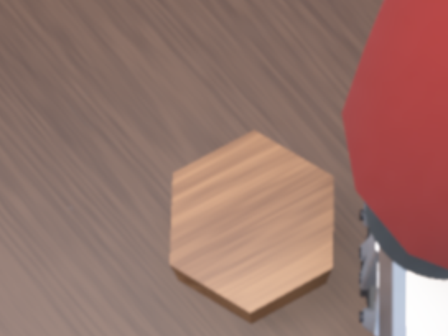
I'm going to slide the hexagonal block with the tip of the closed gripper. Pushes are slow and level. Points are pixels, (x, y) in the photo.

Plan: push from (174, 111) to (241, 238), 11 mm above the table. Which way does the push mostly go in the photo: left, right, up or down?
down

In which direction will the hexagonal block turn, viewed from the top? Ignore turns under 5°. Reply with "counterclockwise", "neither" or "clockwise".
counterclockwise
